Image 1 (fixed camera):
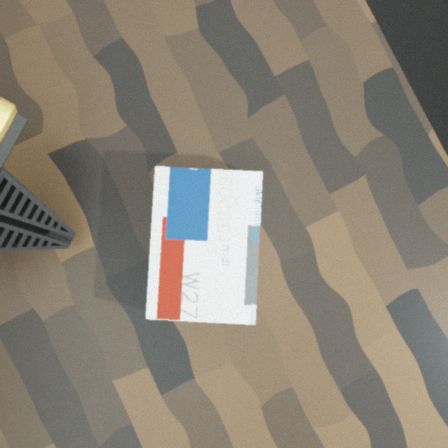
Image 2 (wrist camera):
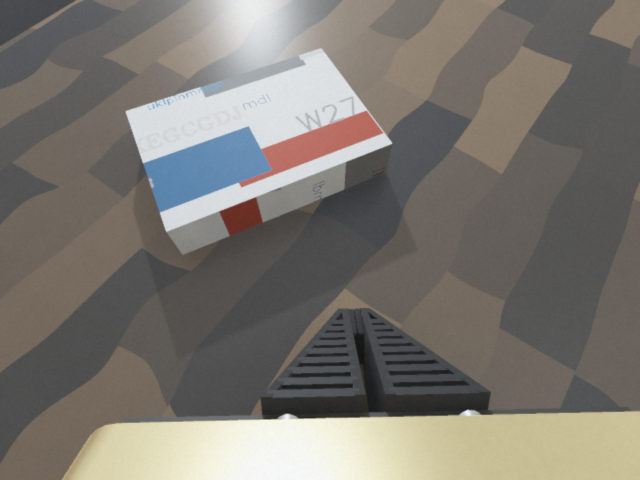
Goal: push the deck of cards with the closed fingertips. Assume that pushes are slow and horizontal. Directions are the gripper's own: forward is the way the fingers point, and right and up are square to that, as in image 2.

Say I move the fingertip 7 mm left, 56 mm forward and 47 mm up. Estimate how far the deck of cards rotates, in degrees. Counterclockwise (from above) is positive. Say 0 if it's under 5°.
22

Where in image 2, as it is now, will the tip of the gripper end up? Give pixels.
[327, 151]
